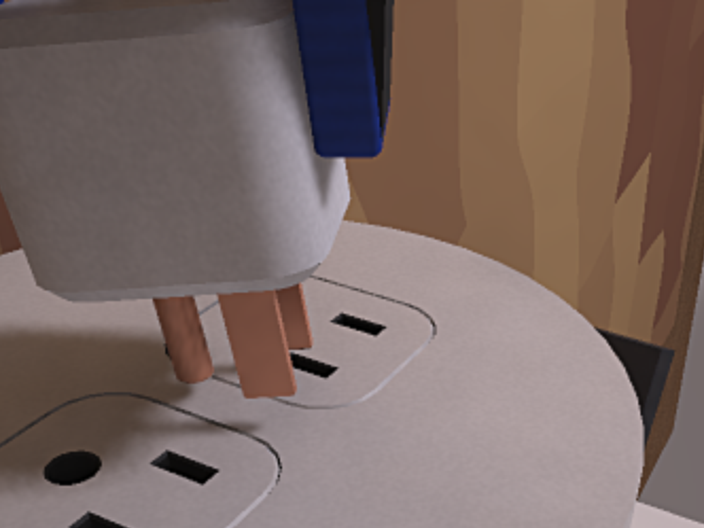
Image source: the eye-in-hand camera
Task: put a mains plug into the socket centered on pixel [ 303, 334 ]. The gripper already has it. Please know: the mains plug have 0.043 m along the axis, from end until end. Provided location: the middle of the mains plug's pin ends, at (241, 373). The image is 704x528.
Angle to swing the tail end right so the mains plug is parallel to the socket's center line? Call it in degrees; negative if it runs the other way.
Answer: 5
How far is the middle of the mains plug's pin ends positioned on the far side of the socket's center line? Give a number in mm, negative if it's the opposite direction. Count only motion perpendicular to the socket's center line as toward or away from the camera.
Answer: -13
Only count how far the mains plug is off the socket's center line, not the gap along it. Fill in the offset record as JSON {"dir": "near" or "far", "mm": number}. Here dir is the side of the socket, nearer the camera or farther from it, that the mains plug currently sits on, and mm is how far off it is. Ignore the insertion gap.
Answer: {"dir": "near", "mm": 13}
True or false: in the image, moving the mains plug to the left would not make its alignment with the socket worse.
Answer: False
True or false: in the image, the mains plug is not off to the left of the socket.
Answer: False
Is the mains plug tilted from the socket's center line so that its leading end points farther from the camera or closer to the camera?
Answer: closer
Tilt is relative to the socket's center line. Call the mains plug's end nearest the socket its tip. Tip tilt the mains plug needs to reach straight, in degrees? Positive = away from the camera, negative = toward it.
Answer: +7°
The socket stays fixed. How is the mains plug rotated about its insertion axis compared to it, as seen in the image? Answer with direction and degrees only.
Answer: counterclockwise 26 degrees
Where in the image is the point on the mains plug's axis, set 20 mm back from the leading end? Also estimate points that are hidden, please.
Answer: (201, 219)
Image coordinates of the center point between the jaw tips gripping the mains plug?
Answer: (172, 127)
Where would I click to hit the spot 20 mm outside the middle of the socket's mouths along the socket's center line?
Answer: (290, 198)
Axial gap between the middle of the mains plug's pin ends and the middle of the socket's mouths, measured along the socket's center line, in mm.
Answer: 3 mm
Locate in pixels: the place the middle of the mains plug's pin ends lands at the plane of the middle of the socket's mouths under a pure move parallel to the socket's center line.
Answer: (244, 393)
